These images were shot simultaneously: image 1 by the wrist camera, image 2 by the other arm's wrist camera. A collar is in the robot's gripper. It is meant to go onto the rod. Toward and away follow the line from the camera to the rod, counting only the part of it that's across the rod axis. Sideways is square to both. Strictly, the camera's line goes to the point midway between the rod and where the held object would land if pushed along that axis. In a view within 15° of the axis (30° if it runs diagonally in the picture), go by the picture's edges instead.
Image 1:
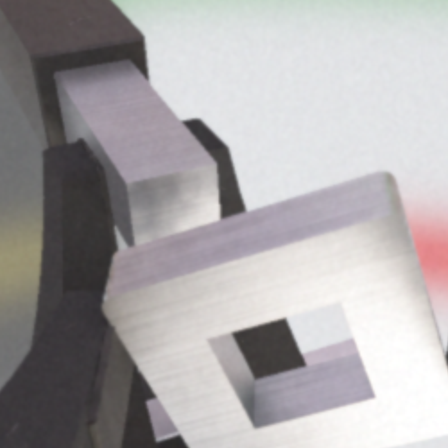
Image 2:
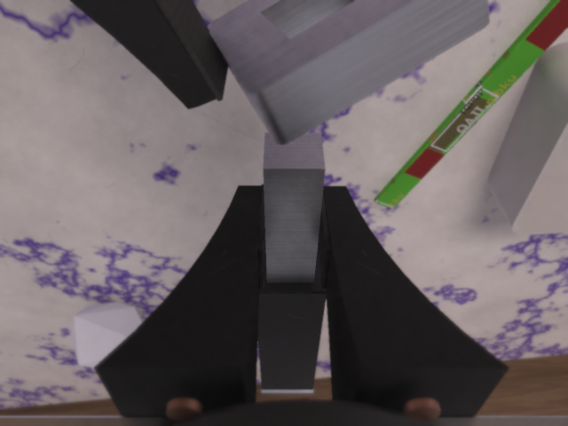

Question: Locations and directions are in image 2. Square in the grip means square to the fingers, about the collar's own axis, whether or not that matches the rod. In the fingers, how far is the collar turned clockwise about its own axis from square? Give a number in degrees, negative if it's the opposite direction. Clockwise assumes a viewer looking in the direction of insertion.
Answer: -19
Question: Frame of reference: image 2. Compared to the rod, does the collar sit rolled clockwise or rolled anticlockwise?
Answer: anticlockwise
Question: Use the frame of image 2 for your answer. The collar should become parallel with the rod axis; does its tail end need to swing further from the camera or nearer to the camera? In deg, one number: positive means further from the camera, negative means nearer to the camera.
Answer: 4
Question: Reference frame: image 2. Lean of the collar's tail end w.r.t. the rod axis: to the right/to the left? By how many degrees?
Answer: left, 24 degrees
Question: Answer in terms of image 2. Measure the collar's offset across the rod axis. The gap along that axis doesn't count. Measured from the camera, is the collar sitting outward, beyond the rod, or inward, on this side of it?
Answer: Inward
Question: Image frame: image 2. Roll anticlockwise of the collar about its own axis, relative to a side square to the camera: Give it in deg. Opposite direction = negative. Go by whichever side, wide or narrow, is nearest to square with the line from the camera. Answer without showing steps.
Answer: 16
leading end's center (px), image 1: x=292, y=321
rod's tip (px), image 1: x=176, y=214
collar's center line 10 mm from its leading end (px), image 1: x=294, y=365
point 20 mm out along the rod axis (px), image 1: x=220, y=277
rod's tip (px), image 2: x=293, y=149
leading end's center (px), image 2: x=336, y=49
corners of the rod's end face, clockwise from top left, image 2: x=264, y=132, x=321, y=133, x=325, y=168, x=263, y=168
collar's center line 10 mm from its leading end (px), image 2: x=320, y=2
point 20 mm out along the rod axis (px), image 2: x=295, y=78
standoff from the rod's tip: 29.0 mm
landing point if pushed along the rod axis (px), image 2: x=325, y=161
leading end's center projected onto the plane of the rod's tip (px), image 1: x=222, y=228
